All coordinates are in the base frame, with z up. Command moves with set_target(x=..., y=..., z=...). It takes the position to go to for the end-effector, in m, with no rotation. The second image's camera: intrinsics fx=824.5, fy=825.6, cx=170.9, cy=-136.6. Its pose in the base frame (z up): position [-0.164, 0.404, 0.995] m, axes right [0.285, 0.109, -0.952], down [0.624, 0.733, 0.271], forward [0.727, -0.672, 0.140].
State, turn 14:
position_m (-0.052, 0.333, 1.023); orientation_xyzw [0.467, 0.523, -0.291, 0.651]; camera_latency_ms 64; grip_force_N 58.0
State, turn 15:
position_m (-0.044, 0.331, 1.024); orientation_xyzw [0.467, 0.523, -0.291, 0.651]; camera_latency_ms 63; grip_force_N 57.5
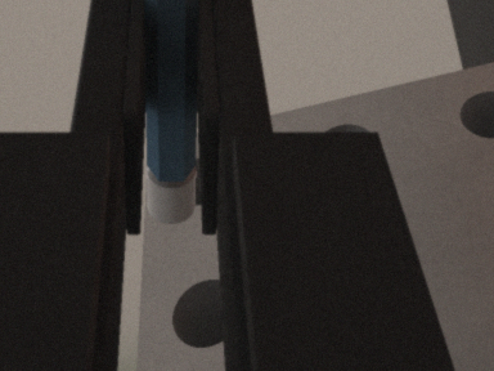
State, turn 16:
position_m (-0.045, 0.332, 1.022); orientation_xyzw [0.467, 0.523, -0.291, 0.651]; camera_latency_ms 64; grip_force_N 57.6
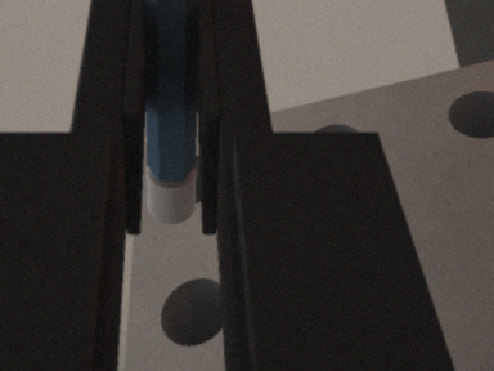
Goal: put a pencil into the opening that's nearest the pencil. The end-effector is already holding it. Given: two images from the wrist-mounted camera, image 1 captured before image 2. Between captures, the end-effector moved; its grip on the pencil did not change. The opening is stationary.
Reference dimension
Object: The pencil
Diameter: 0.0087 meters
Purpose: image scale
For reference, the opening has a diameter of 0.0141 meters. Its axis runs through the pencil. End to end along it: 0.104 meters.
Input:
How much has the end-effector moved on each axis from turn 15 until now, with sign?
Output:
(-0.001, 0.001, -0.002)
